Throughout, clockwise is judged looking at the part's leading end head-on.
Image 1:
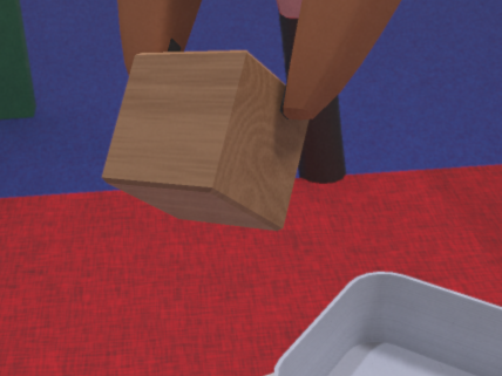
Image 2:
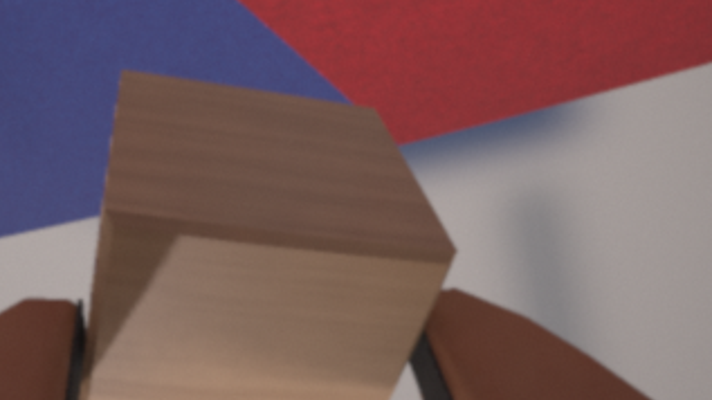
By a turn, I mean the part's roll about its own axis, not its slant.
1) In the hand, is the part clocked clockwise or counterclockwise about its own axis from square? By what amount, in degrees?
9.4 deg counterclockwise

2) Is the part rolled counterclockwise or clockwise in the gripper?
Counterclockwise
